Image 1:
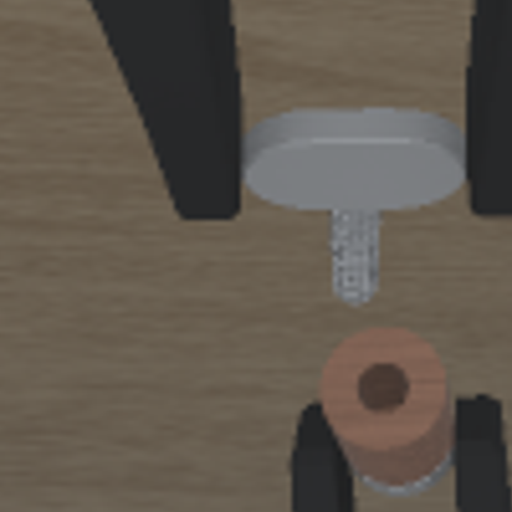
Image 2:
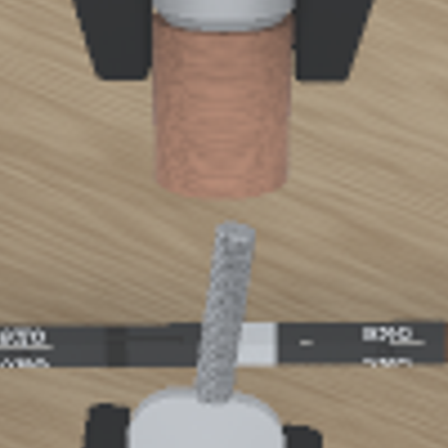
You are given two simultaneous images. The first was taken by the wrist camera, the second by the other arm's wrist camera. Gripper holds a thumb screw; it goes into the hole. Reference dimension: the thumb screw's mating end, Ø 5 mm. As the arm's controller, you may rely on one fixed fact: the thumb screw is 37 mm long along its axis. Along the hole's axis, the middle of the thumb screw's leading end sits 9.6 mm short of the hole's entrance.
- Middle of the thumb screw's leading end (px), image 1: (355, 283)
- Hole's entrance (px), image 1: (382, 387)
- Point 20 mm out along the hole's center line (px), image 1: (362, 328)
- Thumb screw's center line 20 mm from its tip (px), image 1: (354, 206)
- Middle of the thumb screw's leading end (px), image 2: (236, 229)
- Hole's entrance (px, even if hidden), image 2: (221, 176)
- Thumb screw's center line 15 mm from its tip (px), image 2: (220, 342)
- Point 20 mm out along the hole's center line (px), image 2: (219, 341)
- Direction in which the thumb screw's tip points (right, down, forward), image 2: [0.13, -0.86, -0.50]
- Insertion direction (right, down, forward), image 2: [0.01, -0.86, -0.51]
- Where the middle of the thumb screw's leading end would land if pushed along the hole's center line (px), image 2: (237, 150)
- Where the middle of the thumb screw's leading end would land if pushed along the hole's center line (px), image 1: (365, 314)
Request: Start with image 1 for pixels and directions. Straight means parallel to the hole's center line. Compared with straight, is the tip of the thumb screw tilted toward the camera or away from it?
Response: The tip is tilted 2.3° away from the camera.
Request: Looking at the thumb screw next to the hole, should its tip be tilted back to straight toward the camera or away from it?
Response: Its tip should be tilted back toward the camera.
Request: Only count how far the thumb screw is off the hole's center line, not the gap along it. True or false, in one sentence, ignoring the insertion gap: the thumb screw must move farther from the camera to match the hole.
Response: False, it must not move farther from the camera.
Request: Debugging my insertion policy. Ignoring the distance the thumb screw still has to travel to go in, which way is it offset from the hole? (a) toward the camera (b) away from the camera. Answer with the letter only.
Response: b
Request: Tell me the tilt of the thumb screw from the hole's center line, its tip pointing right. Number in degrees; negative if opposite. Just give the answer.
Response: -6.5
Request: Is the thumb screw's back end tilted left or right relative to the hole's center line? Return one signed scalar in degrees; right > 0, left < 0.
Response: +6.5
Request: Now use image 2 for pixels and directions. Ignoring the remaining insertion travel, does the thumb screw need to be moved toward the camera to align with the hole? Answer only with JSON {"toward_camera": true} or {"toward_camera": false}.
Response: {"toward_camera": true}
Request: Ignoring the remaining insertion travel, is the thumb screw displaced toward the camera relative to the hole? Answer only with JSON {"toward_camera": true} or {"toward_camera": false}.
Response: {"toward_camera": false}
